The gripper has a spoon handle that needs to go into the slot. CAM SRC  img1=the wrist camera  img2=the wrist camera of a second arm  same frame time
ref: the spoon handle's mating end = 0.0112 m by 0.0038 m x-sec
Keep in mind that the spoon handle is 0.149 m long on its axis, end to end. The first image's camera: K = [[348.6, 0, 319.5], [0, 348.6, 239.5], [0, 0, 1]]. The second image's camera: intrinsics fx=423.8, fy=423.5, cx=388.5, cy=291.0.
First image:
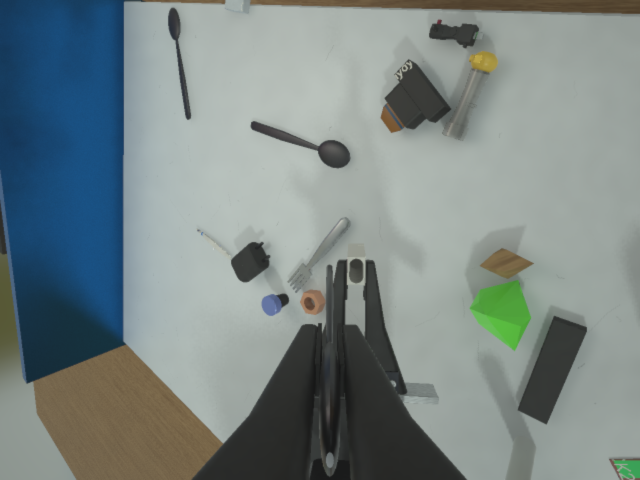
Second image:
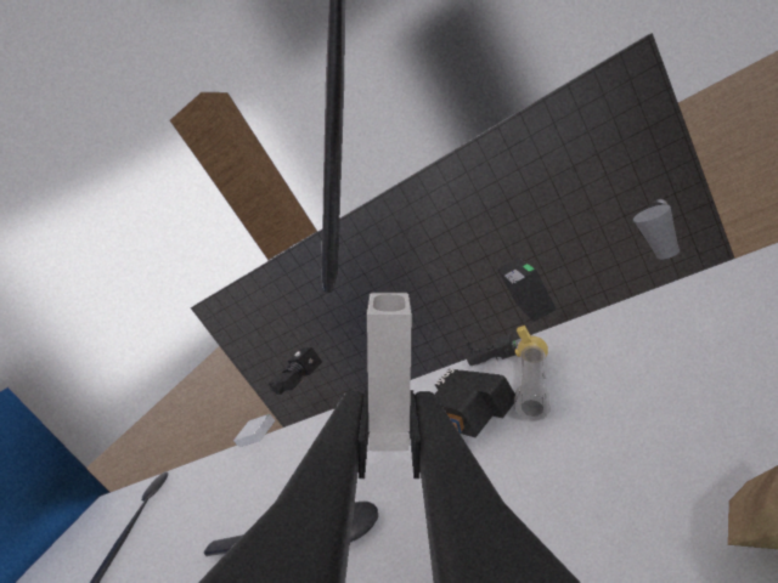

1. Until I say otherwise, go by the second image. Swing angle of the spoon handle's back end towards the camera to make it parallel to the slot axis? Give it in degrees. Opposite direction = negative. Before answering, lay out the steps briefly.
Leading end at (329, 289)
50 mm back along its center line: (334, 98)
If it were straight, that would be at (321, 98)
The difference has a component of 0.2 px towards the camera
At about 0.69 px/mm, that's 0.2 / 0.69 = 0.3 mm
Its back end leans asin(0.3 / 50) = 0° that way
=> 0

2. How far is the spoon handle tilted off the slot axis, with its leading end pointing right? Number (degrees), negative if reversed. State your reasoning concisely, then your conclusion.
Leading end at (329, 289)
50 mm back along its center line: (334, 98)
If it were straight, that would be at (321, 98)
The difference has a component of 13.3 px right
At about 4.0 px/mm, that's 13.3 / 4.0 = 3.3 mm
Its back end leans asin(3.3 / 50) = 4° that way, so its leading end points left
=> -4

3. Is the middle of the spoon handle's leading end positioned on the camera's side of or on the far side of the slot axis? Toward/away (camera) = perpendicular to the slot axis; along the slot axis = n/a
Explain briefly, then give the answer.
The second image: leading end at (329, 289), slot at (389, 302)
The first image: leading end at (329, 271), slot at (356, 271)
Let g be the gap along the axis, d the offset away from the second image's camera, and s the offset to the right in the second image
s ≈ -16.9 mm
In the second image it looks 3.7 mm out along the axis: 0.95 g + 0.3 d + 0.02 s = 3.7
In the first image it looks -0.2 mm out along the axis: 0.27 g - 0.96 d - 0.03 s = -0.2
Solving: g = 3.7 mm, d = 1.8 mm
=> far side

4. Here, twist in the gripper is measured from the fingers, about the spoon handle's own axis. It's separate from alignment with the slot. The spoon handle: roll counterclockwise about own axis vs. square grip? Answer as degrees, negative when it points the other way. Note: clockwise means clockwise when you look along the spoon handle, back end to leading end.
0

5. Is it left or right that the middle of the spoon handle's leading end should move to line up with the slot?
right

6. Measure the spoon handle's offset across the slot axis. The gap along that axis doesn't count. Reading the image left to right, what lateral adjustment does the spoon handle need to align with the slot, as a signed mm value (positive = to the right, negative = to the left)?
+16.9 mm
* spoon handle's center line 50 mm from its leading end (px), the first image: (329, 299)
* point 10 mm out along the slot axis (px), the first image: (356, 275)
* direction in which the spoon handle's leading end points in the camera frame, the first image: [0.03, -0.19, 0.98]
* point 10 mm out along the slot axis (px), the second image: (389, 268)
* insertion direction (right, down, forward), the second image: [0.00, 0.96, 0.28]
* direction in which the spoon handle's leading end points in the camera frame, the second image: [-0.07, 0.96, 0.28]
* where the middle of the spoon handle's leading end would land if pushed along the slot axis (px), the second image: (329, 301)
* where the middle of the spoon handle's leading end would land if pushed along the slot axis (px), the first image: (329, 269)

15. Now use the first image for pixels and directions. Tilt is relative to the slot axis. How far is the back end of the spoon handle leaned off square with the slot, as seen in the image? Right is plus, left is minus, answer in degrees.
4°
